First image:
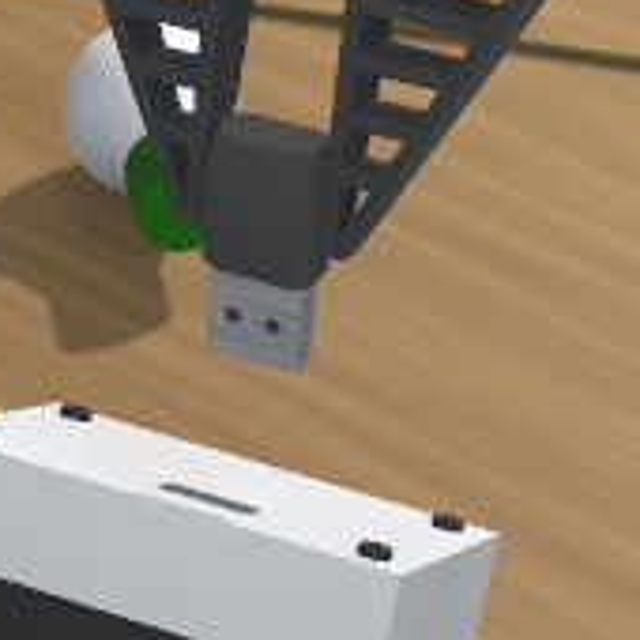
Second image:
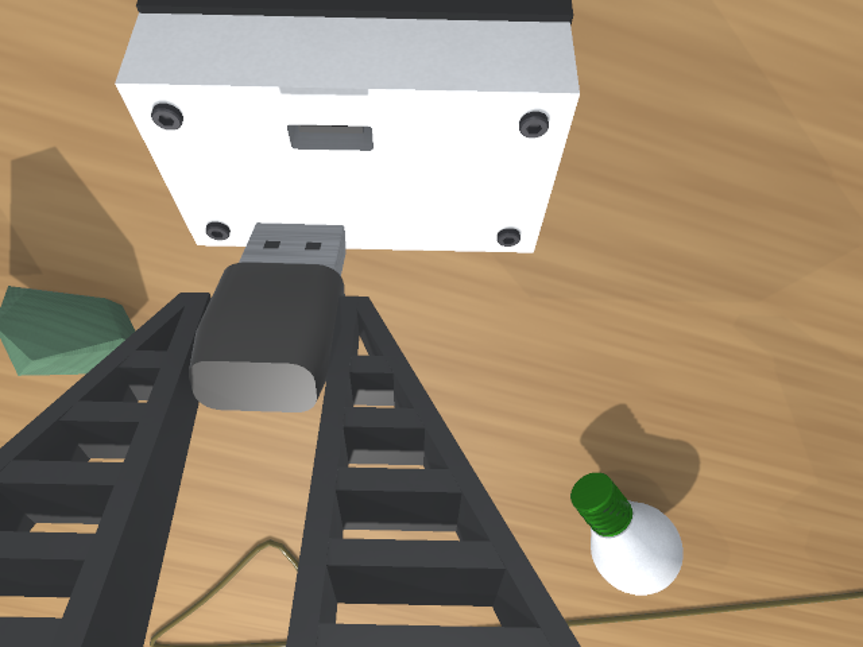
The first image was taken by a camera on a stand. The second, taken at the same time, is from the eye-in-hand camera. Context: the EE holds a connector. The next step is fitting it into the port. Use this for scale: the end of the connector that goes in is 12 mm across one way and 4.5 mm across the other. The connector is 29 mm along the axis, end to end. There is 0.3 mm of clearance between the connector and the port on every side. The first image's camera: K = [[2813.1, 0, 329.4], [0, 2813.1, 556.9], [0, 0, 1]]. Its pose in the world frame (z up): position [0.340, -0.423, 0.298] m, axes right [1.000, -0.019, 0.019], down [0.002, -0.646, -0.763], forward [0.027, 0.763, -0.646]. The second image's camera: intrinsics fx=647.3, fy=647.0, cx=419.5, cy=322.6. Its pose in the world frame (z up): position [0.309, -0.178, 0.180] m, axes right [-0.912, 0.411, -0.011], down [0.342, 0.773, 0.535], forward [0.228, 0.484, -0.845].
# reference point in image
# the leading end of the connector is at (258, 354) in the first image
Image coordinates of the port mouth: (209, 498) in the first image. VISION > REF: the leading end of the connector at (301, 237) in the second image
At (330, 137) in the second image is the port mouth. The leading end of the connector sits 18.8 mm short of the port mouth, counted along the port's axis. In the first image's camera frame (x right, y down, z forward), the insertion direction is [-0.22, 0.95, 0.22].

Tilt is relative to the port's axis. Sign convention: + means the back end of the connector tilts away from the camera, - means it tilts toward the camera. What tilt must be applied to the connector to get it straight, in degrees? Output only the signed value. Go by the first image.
+22
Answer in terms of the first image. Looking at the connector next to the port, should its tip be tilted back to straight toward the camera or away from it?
Its tip should be tilted back toward the camera.
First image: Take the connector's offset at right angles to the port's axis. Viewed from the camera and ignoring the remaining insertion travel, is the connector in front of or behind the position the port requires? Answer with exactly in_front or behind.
in_front
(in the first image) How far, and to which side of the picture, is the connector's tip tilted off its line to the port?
7° to the right
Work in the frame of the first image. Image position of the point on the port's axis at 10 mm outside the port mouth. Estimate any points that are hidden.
(226, 419)
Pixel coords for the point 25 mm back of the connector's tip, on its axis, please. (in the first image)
(271, 166)
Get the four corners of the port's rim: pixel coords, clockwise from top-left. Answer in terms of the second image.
(286, 124), (371, 126), (373, 150), (291, 149)
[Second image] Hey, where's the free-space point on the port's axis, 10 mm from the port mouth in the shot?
(325, 189)
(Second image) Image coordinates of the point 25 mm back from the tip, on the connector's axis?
(262, 360)
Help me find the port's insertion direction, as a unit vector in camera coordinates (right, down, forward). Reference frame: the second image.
[0.02, -0.88, 0.47]
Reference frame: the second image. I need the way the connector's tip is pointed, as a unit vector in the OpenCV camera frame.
[0.03, -0.63, 0.78]
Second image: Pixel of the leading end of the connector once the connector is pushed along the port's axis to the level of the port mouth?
(314, 135)
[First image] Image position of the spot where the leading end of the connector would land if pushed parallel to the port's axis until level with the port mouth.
(225, 504)
